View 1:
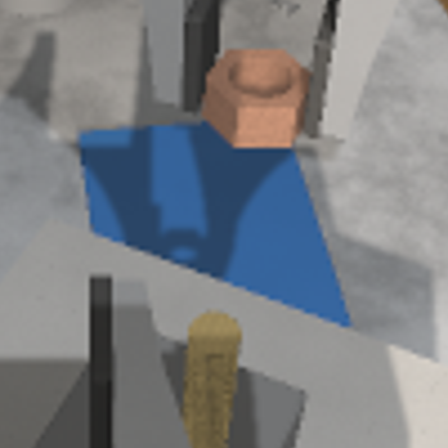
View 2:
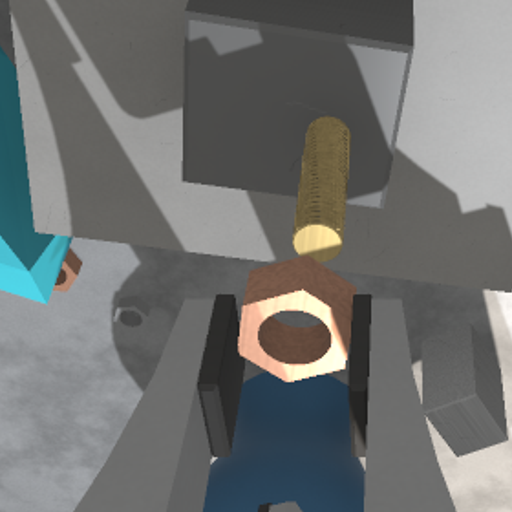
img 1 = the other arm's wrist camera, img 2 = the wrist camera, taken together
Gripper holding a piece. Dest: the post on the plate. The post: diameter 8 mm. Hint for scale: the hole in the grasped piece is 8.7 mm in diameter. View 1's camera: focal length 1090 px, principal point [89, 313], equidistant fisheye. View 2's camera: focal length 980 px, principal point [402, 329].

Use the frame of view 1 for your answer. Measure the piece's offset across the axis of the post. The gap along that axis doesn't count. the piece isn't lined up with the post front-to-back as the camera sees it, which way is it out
back, away from the camera
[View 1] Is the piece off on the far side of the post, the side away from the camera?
Yes
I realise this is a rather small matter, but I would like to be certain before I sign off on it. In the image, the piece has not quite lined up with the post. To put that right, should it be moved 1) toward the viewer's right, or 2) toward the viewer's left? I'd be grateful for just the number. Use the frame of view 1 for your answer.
2
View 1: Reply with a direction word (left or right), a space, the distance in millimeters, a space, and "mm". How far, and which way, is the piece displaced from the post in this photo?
right 2.6 mm
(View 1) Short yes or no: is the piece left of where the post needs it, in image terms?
No
